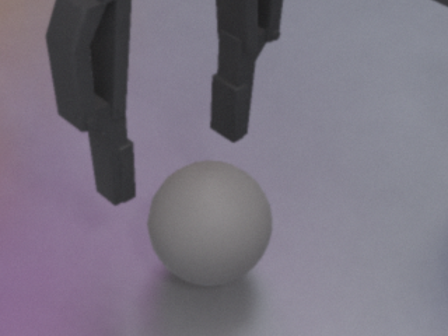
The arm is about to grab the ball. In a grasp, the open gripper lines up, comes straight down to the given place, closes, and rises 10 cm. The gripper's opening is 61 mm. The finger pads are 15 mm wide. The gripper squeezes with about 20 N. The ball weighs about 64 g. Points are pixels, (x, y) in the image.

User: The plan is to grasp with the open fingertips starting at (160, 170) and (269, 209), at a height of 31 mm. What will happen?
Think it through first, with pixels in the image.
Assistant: Way in: a finger hits the ball at (264, 196).
Answer: A finger hits the ball on the way in.
